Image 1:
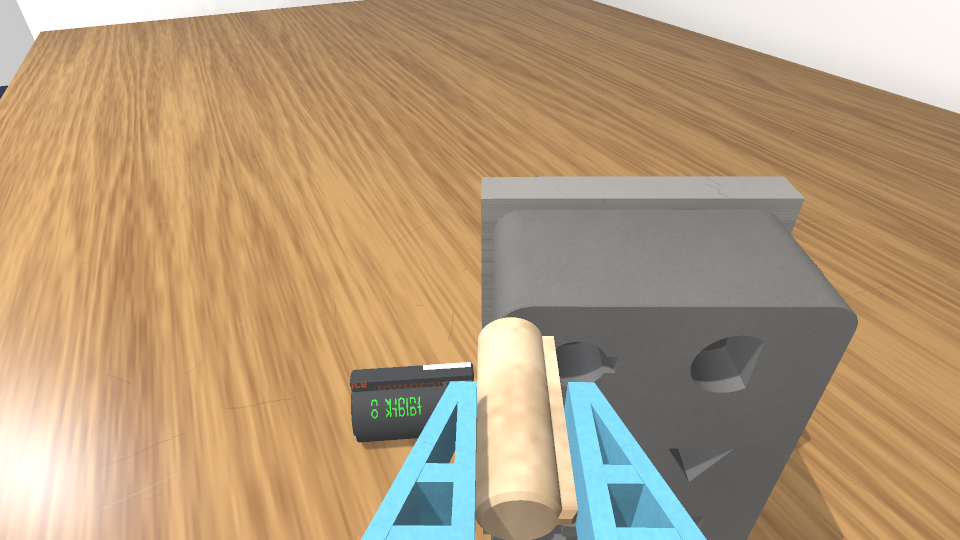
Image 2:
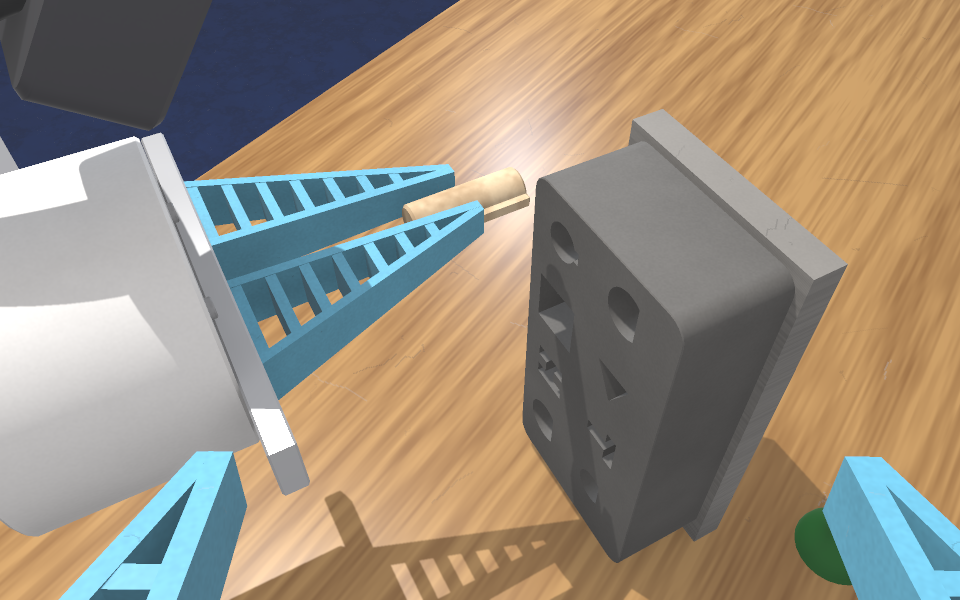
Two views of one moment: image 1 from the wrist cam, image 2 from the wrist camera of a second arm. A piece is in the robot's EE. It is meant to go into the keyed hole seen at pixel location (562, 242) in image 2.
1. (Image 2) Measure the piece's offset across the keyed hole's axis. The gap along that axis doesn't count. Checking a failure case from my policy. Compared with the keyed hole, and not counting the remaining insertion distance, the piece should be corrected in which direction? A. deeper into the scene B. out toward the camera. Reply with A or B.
A

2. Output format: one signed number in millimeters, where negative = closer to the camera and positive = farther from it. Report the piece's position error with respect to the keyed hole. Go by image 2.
-1.0

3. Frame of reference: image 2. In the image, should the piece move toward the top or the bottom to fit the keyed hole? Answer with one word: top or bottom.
bottom
